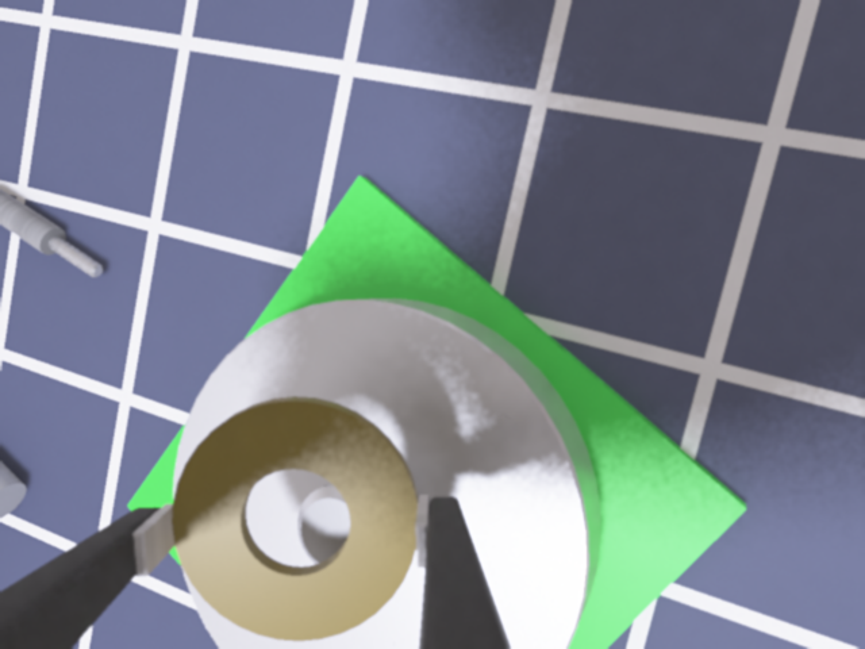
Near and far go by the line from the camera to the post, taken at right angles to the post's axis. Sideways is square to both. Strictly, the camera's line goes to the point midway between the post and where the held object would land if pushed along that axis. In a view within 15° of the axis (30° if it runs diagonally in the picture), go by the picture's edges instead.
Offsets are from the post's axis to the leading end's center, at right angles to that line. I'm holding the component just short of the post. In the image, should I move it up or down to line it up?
down
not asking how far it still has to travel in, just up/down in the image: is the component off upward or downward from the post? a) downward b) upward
b
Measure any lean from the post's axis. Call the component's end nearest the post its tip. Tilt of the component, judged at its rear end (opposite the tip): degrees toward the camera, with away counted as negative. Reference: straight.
15°
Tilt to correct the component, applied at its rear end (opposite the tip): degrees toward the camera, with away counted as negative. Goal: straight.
-15°
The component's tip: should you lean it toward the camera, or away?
toward
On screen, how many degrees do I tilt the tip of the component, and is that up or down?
13°, down
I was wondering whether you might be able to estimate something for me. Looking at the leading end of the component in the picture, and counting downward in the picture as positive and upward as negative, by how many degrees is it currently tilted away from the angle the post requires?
-13°
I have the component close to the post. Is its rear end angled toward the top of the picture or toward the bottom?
Bottom
